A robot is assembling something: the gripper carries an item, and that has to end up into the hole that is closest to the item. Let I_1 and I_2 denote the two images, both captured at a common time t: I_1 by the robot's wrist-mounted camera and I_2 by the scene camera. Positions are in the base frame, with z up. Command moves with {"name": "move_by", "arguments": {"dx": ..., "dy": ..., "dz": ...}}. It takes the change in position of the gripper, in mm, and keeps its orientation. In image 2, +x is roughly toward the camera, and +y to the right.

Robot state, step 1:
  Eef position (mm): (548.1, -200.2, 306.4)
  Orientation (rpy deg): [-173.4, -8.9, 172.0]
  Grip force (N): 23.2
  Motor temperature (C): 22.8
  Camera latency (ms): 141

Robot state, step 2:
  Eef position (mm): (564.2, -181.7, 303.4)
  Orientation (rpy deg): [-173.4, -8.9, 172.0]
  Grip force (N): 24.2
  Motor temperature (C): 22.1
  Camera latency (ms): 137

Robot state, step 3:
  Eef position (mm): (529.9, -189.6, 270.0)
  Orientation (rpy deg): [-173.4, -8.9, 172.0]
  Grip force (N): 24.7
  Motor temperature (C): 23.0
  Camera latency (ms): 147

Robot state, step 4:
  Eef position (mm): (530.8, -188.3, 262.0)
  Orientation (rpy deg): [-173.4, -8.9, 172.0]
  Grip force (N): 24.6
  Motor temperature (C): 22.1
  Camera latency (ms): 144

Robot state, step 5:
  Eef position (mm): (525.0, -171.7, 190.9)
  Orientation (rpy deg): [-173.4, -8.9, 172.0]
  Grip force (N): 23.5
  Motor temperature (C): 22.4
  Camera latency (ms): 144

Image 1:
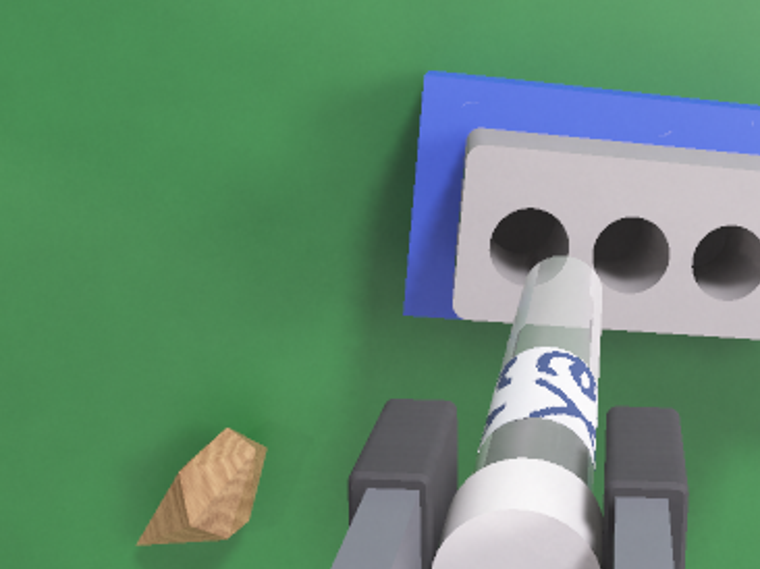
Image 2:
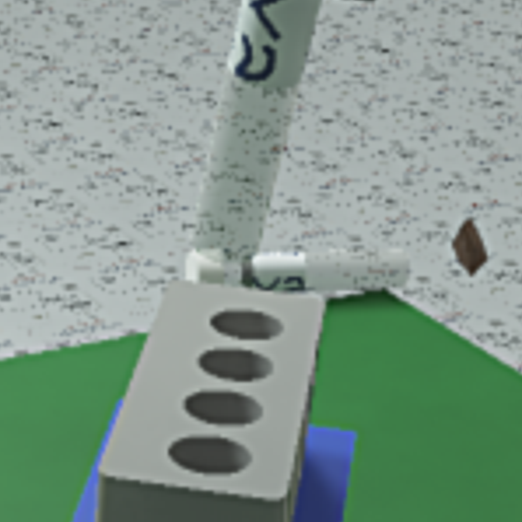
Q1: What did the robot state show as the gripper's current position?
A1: (525.0, -171.7, 190.9)
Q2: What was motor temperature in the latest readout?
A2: 22.4 C
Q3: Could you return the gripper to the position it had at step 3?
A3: {"name": "move_by", "arguments": {"dx": 4.9, "dy": -17.9, "dz": 79.1}}
